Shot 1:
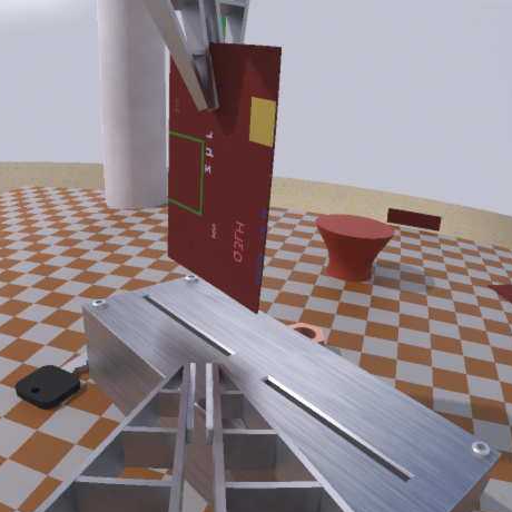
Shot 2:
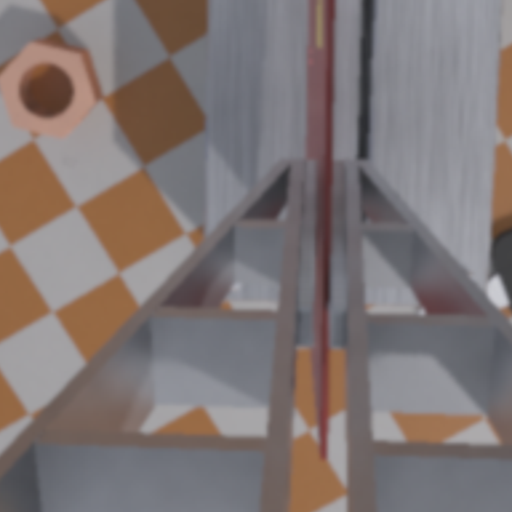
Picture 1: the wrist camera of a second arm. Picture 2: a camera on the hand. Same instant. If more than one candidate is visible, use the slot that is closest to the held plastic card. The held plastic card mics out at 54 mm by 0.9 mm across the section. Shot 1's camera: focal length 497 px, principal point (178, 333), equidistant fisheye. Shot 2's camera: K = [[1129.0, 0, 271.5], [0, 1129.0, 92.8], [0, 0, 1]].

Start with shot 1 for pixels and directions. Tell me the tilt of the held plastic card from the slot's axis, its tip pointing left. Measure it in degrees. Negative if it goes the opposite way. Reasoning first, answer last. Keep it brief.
Tip at (208, 282)
50 mm back along its center line: (214, 149)
If it were straight, that would be at (210, 147)
The difference has a component of 3.8 px right
At about 2.99 px/mm, that's 3.8 / 2.99 = 1.3 mm
Its tail end leans asin(1.3 / 50) = 1° that way, so its tip points left
Answer: 1

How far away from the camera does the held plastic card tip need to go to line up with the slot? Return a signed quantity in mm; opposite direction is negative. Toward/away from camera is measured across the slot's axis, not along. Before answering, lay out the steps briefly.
Tip at (208, 282), slot at (183, 321)
Gap along the axis ≈ 13.7 mm
Pushed straight in, it lands at (207, 315)
Its miss has a component of 7.0 px away from the camera
Scale that way ≈ 1.22 px/mm
Offset = 7.0 / 1.22 = 5.7 mm
Answer: -5.7
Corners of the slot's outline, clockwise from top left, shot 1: (143, 296), (148, 295), (232, 352), (227, 355)
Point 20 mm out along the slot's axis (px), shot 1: (183, 272)
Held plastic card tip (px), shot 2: (308, 131)
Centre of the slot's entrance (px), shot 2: (364, 125)
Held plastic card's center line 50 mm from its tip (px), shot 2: (317, 167)
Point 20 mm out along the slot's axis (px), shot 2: (369, 143)
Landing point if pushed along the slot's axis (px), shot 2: (308, 119)

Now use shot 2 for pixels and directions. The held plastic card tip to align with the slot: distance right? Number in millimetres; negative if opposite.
10.8

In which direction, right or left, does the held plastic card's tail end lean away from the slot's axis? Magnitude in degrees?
Right, 1°

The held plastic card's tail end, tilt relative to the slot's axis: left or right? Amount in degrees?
Right, 1°
